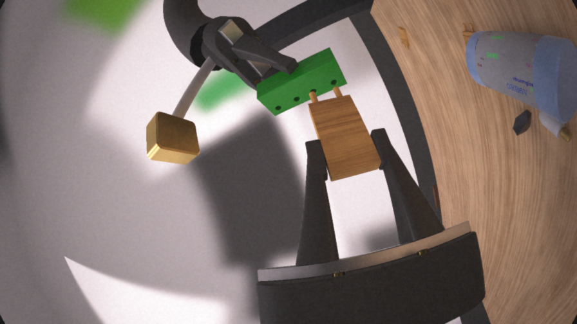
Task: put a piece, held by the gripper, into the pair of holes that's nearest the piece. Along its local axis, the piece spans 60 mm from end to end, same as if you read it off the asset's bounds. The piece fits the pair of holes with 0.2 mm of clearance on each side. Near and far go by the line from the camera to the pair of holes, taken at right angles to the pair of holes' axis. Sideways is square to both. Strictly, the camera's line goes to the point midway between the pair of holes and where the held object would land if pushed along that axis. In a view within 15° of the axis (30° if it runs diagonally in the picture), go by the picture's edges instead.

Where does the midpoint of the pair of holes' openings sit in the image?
(323, 87)
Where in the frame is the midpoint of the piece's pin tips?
(323, 90)
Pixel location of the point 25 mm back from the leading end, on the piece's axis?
(336, 119)
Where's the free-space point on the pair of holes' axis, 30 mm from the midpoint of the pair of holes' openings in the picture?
(334, 118)
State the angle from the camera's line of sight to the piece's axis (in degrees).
45
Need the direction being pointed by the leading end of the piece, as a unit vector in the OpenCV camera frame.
[-0.18, -0.86, 0.47]
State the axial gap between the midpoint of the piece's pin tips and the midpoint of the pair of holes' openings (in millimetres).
10.2
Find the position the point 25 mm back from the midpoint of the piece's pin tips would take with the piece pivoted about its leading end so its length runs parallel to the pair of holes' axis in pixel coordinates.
(333, 119)
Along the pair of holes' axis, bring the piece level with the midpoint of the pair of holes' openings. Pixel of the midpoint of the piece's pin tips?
(320, 80)
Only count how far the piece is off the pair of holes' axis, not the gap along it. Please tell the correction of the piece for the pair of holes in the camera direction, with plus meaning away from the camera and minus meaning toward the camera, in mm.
+6.5 mm
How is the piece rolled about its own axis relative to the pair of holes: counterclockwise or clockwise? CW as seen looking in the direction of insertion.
clockwise
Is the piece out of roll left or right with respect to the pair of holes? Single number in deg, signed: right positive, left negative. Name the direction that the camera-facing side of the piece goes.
20
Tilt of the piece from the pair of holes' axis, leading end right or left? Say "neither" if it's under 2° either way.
left
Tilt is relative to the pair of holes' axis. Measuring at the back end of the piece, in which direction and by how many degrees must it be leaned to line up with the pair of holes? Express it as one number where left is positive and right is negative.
+4°
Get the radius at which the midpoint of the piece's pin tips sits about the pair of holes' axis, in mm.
6.6
